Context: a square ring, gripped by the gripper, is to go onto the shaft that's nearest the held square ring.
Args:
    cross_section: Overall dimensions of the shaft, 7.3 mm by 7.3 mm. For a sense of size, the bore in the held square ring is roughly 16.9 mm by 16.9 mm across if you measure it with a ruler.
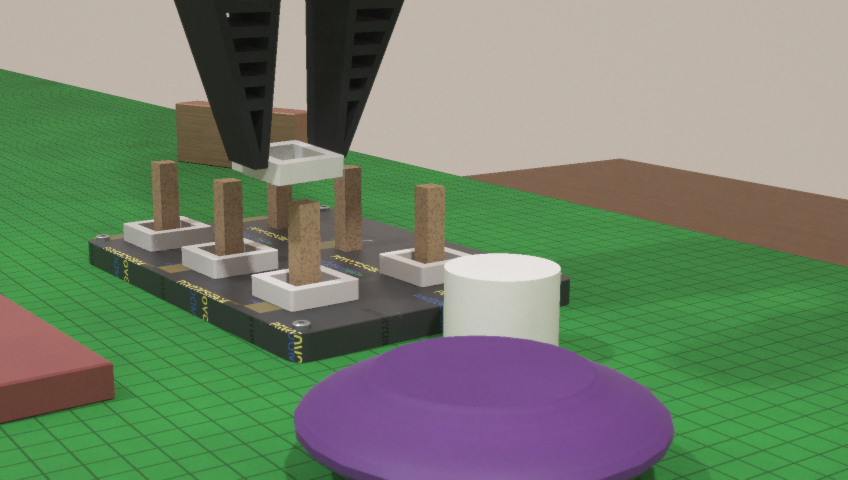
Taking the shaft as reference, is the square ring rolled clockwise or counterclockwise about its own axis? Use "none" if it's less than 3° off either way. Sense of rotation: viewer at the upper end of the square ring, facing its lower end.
counterclockwise

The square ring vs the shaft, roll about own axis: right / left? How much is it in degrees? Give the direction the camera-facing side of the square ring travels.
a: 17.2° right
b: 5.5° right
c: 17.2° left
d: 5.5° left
b

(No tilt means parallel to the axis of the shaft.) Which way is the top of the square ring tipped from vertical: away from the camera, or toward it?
toward

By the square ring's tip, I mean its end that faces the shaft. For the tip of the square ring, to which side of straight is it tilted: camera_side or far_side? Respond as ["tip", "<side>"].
["tip", "far_side"]

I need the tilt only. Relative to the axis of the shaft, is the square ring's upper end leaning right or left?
right

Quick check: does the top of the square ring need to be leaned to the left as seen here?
Yes.

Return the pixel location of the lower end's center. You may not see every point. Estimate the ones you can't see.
[287, 173]

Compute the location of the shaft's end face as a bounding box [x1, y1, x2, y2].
[287, 199, 319, 205]

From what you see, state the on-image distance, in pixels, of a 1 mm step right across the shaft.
3.2

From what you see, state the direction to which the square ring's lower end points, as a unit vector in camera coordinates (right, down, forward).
[-0.06, 0.96, 0.29]

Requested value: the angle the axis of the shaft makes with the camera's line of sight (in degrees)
79.3

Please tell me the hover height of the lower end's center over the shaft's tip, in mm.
9.3

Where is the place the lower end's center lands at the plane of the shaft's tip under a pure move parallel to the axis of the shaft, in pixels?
[287, 202]

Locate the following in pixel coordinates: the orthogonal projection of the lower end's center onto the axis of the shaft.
[303, 172]

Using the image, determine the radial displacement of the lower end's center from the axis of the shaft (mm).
4.9
